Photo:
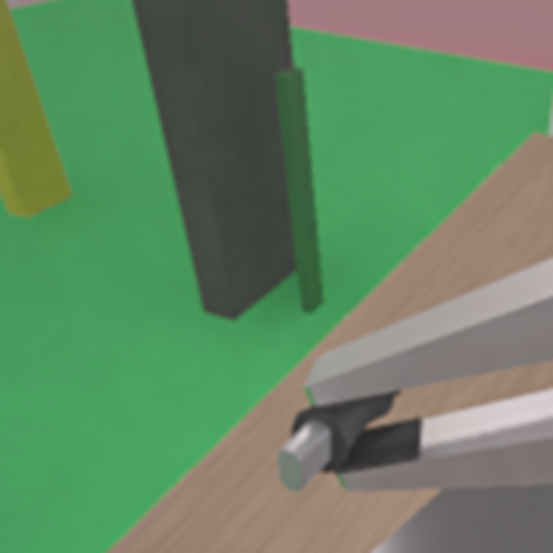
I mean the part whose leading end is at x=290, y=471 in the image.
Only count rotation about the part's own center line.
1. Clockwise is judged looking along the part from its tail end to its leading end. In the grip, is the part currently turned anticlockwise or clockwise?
anticlockwise
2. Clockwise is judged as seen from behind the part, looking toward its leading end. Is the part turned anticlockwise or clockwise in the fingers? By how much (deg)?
20 deg anticlockwise
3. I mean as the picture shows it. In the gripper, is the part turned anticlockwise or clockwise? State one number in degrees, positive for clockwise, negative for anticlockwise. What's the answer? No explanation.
20
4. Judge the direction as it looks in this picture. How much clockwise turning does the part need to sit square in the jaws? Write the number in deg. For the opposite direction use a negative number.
-20
